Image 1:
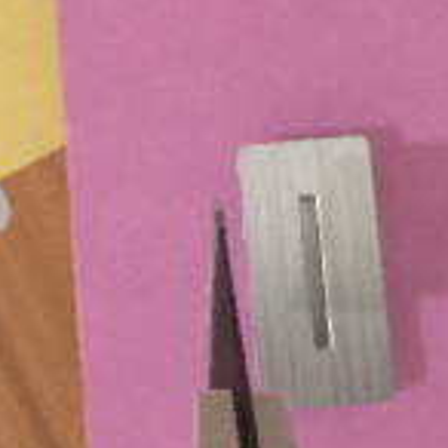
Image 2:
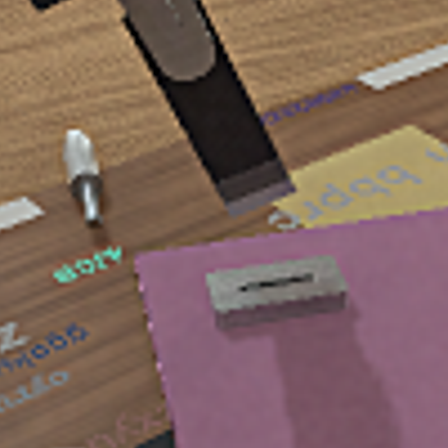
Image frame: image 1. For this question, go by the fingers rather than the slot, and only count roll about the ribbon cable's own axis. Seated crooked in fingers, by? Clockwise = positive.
+2°
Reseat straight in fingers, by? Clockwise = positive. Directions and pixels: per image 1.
-2°
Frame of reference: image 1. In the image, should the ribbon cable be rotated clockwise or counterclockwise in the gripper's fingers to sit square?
counterclockwise
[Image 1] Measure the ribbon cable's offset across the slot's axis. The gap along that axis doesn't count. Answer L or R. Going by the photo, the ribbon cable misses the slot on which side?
L
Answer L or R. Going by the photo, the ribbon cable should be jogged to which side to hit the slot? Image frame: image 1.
R
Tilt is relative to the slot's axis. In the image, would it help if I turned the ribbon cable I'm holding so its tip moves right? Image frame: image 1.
Yes
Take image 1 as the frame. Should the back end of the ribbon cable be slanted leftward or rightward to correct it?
It should be slanted leftward.
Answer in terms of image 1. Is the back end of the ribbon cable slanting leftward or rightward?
It slants rightward.
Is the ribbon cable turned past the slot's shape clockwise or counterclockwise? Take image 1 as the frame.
clockwise
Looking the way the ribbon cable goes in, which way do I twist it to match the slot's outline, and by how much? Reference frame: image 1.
Counterclockwise, 7°
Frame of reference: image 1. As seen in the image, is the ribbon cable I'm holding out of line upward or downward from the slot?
downward
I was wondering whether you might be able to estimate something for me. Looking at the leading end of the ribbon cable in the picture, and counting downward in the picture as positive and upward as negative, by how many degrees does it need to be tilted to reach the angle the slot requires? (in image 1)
+21°
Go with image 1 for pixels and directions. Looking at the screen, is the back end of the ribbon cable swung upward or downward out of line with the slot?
downward
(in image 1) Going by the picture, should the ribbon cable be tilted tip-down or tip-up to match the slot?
tip-down
